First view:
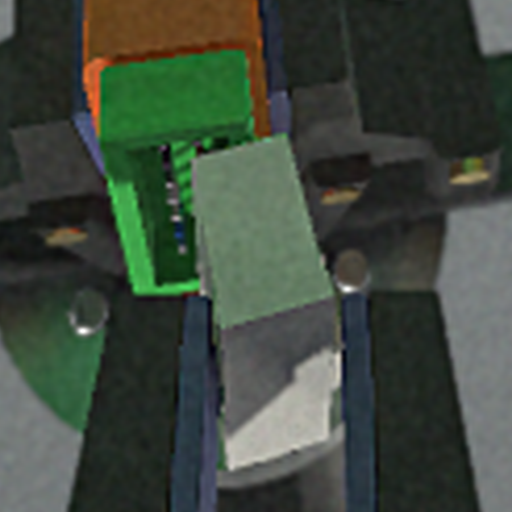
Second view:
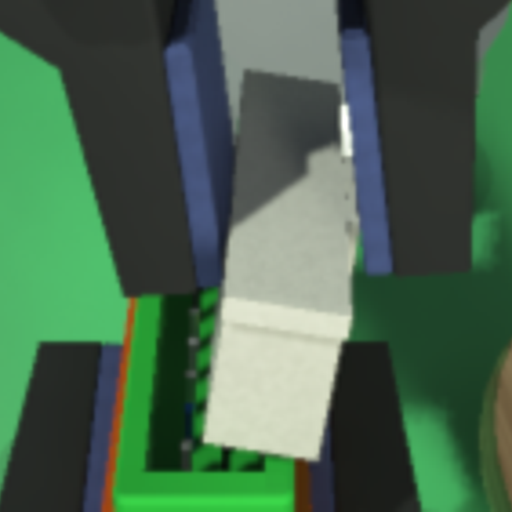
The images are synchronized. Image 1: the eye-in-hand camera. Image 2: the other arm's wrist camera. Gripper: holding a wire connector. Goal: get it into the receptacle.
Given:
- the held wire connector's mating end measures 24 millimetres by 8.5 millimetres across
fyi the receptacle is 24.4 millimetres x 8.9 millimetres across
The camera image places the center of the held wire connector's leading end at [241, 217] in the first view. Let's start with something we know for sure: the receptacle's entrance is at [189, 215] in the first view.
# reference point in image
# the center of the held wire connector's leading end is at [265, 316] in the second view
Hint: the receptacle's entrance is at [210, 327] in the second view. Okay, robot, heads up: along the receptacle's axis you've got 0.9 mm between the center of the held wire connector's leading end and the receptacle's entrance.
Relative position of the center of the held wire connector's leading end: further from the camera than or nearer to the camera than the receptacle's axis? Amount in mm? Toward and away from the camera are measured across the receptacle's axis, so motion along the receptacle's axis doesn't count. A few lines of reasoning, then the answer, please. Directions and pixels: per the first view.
The first view: leading end at [241, 217], receptacle at [189, 215]
The second view: leading end at [265, 316], receptacle at [210, 327]
Let g be the gap along the axis, d the offset away from the first view's camera, and s the offset to the right in the first view
s ≈ 4.6 mm
In the first view it looks 0.6 mm out along the axis: 0.89 g + 0.46 d - 0.01 s = 0.6
In the second view it looks 0.6 mm out along the axis: 0.68 g - 0.73 d - 0.07 s = 0.6
Solving: g = 0.9 mm, d = -0.4 mm
Answer: nearer, 0.4 mm
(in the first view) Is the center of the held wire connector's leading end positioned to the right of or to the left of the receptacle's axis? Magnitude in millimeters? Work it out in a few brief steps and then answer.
Leading end at [241, 217], receptacle at [189, 215]
Gap along the axis ≈ 0.9 mm
Pushed straight in, it lands at [240, 207]
Its miss has a component of 50.9 px to the right
Scale that way ≈ 10.96 px/mm
Offset = 50.9 / 10.96 = 4.6 mm
Answer: right, 4.6 mm
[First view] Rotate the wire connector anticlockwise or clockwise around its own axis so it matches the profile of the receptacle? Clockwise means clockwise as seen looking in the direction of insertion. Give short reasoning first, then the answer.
Across its leading end, its midline runs from [195, 229] to [286, 205]
Matched to the receptacle, that would run from [195, 230] to [285, 203]
So it's rolled about 3° clockwise
Answer: anticlockwise
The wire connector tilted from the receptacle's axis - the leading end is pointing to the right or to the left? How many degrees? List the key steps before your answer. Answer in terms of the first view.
Leading end at [241, 217]
10 mm back along its center line: [266, 333]
If it were straight, that would be at [250, 337]
The difference has a component of 16.6 px to the right
At about 11.87 px/mm, that's 16.6 / 11.87 = 1.4 mm
Its rear end leans asin(1.4 / 10) = 8° that way, so its leading end points to the left
Answer: left, 8°
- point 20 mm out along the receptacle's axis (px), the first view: [201, 476]
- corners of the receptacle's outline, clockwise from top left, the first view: [125, 150], [228, 135], [246, 273], [155, 287]
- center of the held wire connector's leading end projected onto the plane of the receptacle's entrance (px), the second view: [265, 324]
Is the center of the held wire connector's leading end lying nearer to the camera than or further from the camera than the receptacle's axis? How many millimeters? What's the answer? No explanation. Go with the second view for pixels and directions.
further, 0.1 mm
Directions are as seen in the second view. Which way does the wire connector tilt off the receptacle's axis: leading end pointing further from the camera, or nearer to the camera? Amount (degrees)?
0°
